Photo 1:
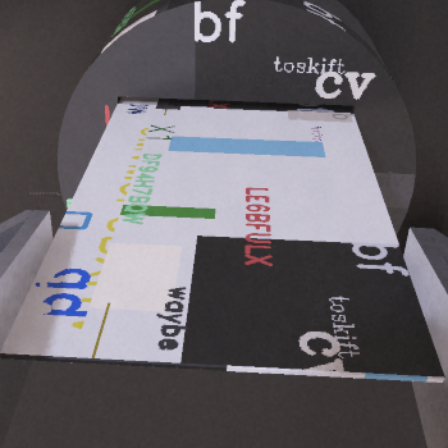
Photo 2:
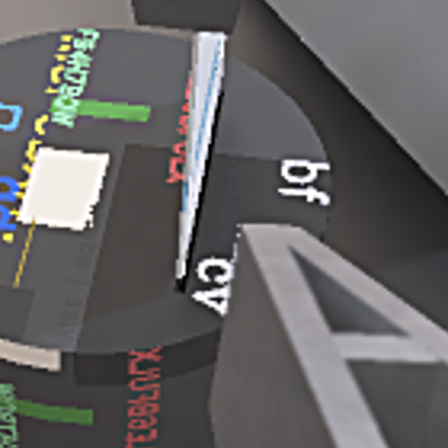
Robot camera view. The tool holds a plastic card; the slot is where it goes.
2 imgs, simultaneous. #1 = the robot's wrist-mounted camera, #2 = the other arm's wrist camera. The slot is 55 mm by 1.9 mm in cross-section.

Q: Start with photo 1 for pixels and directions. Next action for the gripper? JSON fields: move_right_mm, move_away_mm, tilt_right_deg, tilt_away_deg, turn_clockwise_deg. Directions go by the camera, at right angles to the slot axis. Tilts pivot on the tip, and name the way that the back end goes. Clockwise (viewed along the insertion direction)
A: {"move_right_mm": 0.1, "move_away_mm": -0.2, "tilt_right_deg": 0, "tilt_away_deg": 0, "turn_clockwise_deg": 0}
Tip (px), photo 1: (234, 109)
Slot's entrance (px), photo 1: (235, 105)
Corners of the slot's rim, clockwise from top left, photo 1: (119, 96), (352, 105), (351, 113), (119, 104)
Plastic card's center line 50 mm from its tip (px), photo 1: (228, 219)
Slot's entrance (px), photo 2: (200, 185)
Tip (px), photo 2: (200, 176)
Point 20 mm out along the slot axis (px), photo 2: (206, 106)
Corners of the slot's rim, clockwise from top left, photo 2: (213, 91), (223, 92), (185, 291), (174, 290)
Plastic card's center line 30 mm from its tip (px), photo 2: (209, 52)
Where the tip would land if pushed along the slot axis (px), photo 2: (199, 185)
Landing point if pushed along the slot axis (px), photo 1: (234, 105)

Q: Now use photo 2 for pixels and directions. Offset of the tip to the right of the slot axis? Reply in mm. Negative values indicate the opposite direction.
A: 0
